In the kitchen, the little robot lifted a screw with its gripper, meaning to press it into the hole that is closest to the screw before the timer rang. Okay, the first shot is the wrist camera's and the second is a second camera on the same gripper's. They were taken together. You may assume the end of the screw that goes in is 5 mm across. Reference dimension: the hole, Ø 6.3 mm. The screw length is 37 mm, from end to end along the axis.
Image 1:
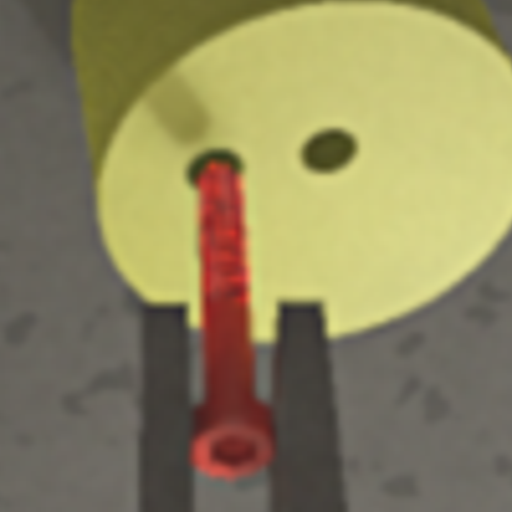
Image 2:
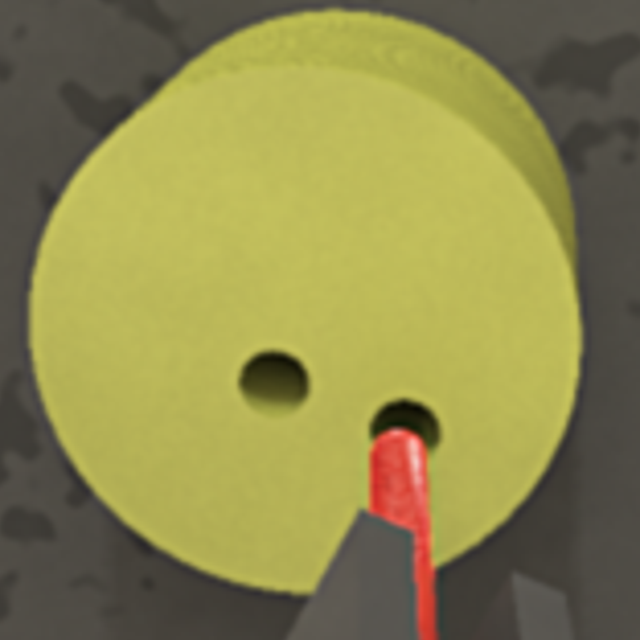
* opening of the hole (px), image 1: (215,171)
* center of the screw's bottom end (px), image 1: (220,183)
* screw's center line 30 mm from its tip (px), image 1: (230,393)
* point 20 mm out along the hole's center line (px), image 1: (248,307)
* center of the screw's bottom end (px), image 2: (397,456)
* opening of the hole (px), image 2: (405,432)
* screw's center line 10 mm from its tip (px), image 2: (399,517)
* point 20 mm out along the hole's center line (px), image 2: (384,532)
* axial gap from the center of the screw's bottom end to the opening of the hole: 3.1 mm
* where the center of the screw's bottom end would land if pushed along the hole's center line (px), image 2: (400,442)
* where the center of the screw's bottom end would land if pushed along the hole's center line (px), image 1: (215,164)
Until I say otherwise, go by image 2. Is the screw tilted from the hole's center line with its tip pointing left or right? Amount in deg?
left, 7°
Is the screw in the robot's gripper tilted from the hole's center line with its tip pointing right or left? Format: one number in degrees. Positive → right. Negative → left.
-7
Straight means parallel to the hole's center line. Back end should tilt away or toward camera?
toward
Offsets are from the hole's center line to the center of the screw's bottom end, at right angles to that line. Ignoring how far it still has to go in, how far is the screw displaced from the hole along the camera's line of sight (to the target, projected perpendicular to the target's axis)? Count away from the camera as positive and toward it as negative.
+1.0 mm
